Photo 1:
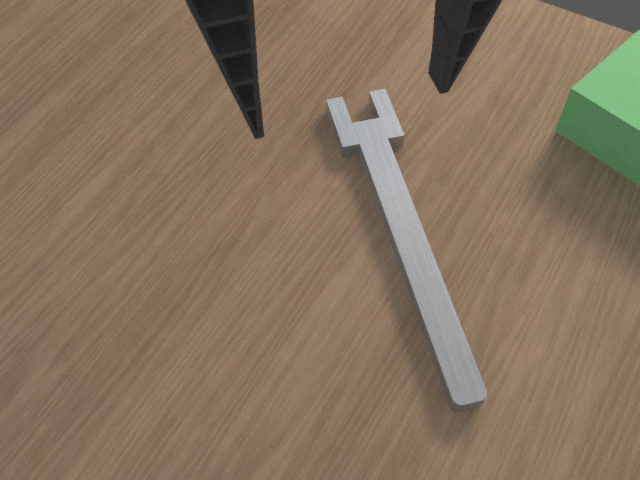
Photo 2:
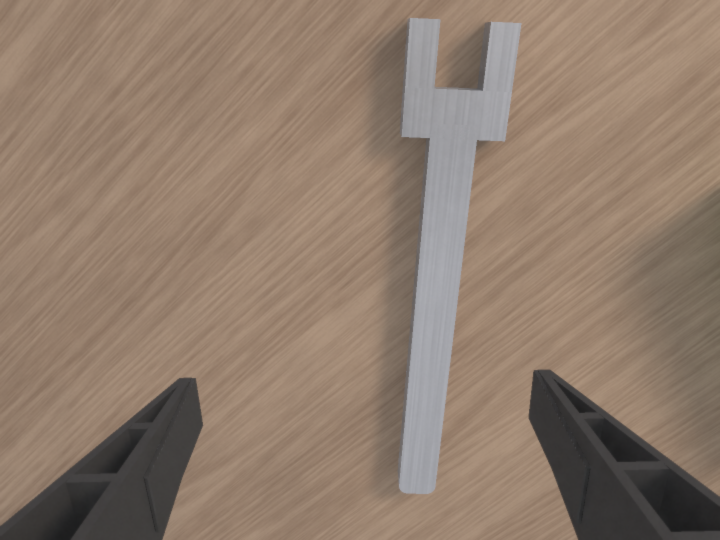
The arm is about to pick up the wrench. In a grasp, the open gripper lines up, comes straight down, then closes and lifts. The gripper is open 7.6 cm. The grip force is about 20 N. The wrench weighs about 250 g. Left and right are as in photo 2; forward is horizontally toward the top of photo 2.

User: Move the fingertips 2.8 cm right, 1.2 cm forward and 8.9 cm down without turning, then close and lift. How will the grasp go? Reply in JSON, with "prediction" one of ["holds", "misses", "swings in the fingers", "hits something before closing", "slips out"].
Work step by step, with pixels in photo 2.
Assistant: Open fingertips: (335, 230) and (541, 225)
Their height above the table: 0.4 cm
Way in: clear.
The fingers overlap it by 0.6 cm from their tips.
Width at the pads: 1.6 cm
Once gripped, the pads press on it head-on.
Weight: about 250 g
Center of mass: (437, 270), 1.7 cm horizontally from the middle of where it's gripped
The pads can hold that.
Answer: {"prediction": "holds"}

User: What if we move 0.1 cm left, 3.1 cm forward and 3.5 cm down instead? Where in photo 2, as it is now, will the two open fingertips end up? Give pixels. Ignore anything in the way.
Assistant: (218, 228) and (504, 221)

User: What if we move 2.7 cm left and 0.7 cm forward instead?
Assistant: (77, 375) and (415, 368)
